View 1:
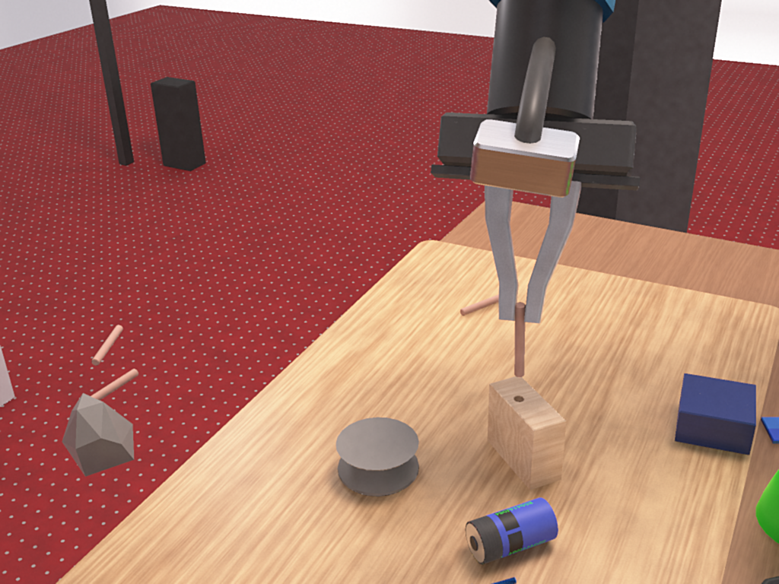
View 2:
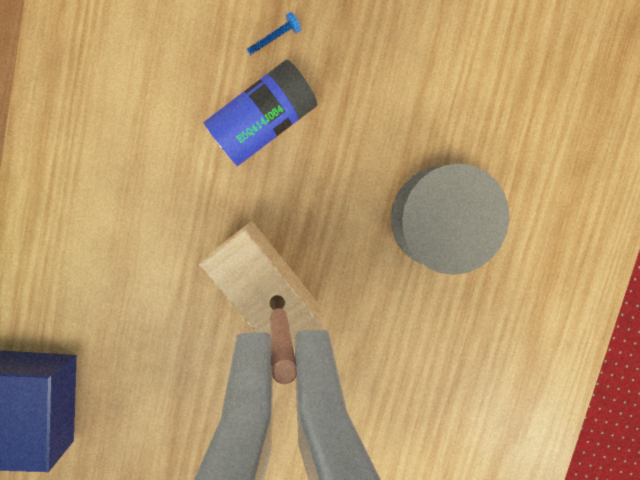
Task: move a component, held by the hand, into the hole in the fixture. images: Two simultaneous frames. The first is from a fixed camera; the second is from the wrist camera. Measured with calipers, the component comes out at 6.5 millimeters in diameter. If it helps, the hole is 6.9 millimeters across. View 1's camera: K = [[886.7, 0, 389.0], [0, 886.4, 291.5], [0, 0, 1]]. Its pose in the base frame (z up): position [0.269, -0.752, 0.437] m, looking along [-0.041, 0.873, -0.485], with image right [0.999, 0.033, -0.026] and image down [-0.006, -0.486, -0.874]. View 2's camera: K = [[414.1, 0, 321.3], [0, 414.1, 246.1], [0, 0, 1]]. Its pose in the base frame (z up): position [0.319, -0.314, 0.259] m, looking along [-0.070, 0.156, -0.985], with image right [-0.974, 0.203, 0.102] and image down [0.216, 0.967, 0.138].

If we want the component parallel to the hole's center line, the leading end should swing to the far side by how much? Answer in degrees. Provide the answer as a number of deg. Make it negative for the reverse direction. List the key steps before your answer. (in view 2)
Leading end at [278, 316]
50 mm back along its center line: [284, 365]
If it were straight, that would be at [278, 373]
The difference has a component of 7.6 px to the near side
At about 3.56 px/mm, that's 7.6 / 3.56 = 2.1 mm
Its back end leans asin(2.1 / 50) = 2° that way, so its leading end points to the far side
Answer: -2
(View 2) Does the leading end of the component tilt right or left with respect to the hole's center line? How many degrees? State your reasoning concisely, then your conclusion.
Leading end at [278, 316]
50 mm back along its center line: [284, 365]
If it were straight, that would be at [278, 373]
The difference has a component of 5.5 px right
At about 3.77 px/mm, that's 5.5 / 3.77 = 1.5 mm
Its back end leans asin(1.5 / 50) = 2° that way, so its leading end points left
Answer: Left, 2 degrees
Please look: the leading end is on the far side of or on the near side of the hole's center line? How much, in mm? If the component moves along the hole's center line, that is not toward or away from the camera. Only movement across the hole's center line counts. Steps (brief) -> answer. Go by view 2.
View 2: leading end at [278, 316], hole at [277, 303]
View 1: leading end at [519, 375], hole at [519, 398]
Let g be the gap along the axis, d the offset away from view 2's camera, and s the offset to the right in view 2
s ≈ 0.7 mm
In view 2 it looks 5.1 mm out along the axis: 0.27 g + 0.96 d - 0.01 s = 5.1
In view 1 it looks 15.5 mm out along the axis: 0.81 g + 0.58 d + 0.06 s = 15.5
Solving: g = 19.1 mm, d = -0.1 mm
Answer: Near side, 0.1 mm
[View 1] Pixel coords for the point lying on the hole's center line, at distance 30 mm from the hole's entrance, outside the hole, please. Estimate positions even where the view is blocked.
[521, 361]
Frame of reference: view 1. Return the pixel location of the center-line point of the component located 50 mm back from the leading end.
[520, 310]
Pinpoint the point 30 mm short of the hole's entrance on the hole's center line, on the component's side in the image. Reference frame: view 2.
[276, 325]
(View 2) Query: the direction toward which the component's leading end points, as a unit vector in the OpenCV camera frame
[-0.13, -0.10, 0.99]
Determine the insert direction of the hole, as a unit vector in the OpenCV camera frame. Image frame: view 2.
[-0.10, -0.14, 0.99]
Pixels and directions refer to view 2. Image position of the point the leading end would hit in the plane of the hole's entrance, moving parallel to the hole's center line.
[278, 303]
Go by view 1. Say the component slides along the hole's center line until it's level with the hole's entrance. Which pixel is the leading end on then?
[518, 398]
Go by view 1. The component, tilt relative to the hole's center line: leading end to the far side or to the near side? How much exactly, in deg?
Far side, 2 degrees
